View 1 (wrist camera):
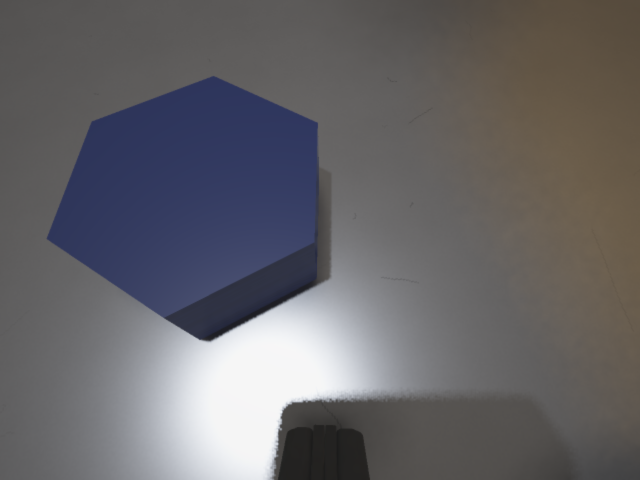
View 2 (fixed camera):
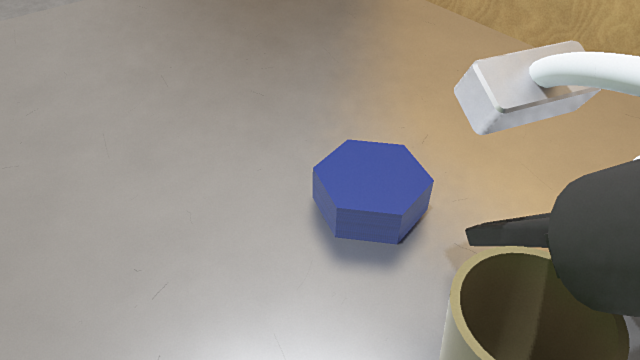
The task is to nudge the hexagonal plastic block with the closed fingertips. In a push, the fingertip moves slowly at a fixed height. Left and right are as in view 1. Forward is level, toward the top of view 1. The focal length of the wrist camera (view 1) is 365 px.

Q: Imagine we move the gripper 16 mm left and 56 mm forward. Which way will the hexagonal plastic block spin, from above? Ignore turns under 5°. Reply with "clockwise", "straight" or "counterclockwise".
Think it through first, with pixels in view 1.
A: The push goes from (324, 444) to (267, 224).
In view 1, it goes mostly up.
The center of mass is at (207, 202). Projected to the push's height, it's at (199, 189).
The push's line passes right of the center of mass.
Pushing up, right of the center of mass, turns it counterclockwise.
Answer: counterclockwise
